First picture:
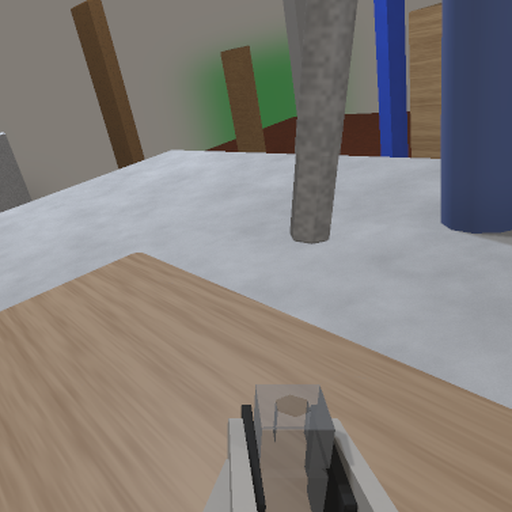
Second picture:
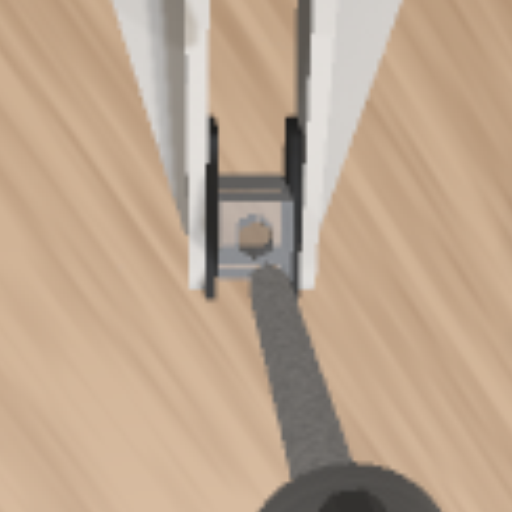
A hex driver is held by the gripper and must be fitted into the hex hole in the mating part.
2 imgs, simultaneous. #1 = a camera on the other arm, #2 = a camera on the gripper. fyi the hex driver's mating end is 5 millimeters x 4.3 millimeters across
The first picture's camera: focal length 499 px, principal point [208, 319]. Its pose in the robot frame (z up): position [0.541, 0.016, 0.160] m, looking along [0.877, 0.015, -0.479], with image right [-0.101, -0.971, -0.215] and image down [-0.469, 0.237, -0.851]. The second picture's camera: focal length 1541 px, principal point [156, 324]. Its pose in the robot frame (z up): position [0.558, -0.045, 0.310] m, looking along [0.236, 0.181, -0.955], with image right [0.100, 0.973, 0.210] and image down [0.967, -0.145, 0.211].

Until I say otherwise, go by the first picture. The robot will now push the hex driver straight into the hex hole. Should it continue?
Yes. It's lined up and straight, so push it straight in.
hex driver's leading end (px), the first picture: [308, 238]
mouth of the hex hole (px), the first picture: [292, 405]
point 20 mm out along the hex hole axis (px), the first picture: [305, 277]
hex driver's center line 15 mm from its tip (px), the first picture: [321, 104]
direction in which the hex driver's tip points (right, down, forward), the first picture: [0.00, 0.89, 0.46]
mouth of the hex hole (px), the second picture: [256, 240]
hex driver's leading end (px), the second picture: [268, 282]
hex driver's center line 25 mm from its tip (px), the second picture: [283, 336]
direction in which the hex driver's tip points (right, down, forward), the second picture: [0.01, -0.25, 0.97]
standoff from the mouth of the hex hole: 25.1 mm
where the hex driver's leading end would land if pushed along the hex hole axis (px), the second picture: [256, 240]
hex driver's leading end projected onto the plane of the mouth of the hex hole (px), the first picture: [292, 405]
